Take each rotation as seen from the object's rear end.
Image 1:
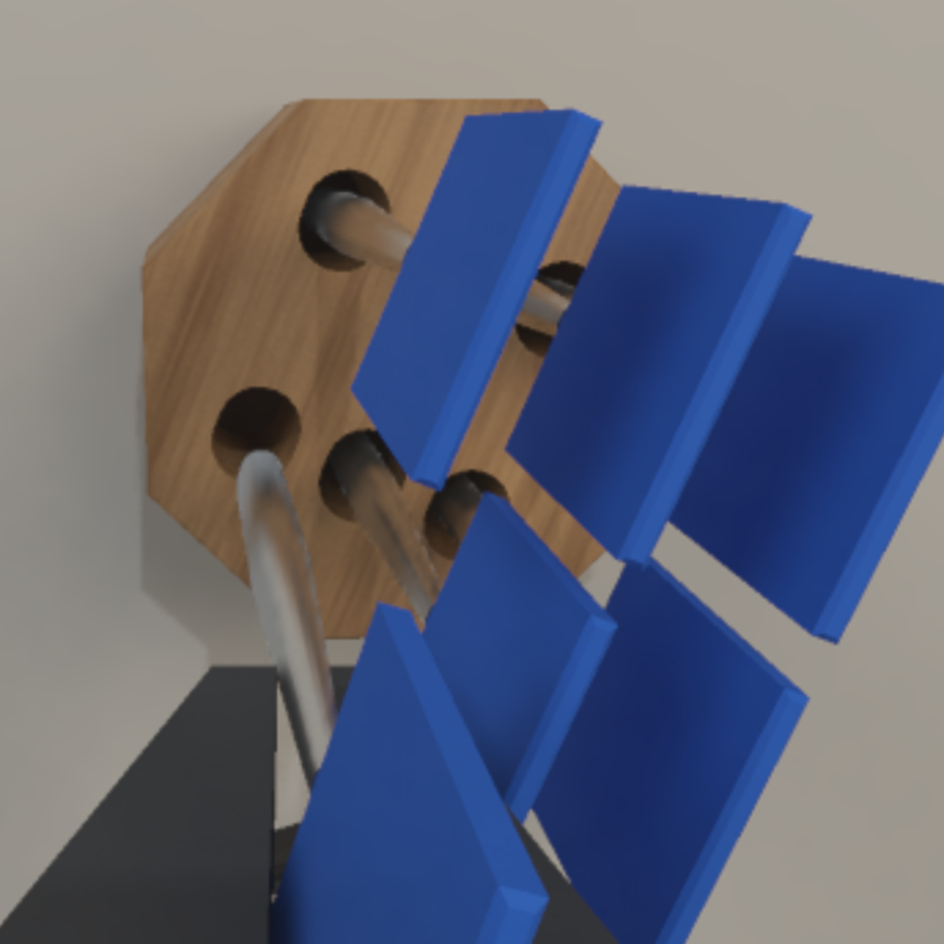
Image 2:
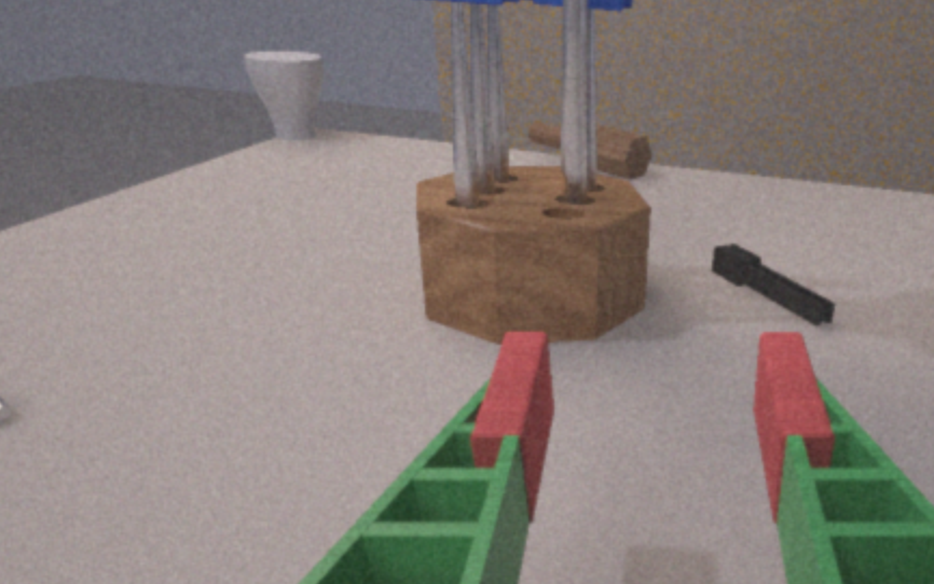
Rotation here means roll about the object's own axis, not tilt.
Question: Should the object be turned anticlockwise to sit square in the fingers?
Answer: yes
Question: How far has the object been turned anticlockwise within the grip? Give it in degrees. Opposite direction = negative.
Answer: -18
